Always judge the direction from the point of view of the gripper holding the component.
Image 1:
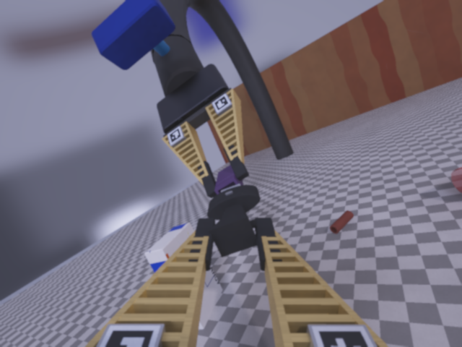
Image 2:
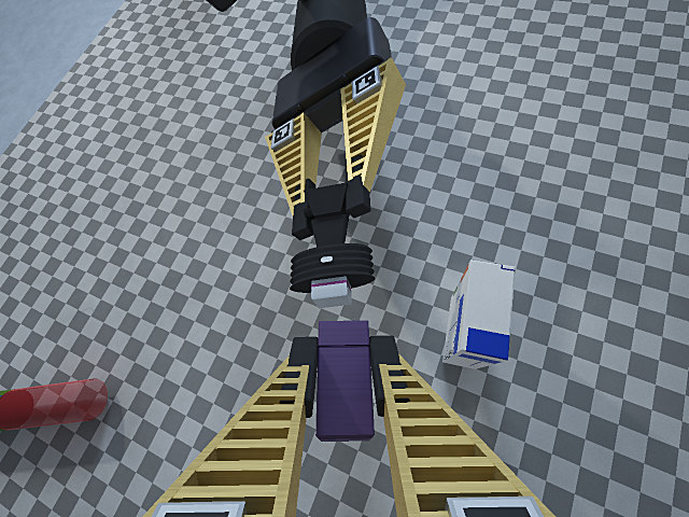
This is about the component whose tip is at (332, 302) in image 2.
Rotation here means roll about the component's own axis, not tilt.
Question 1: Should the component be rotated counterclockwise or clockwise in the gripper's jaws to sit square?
clockwise
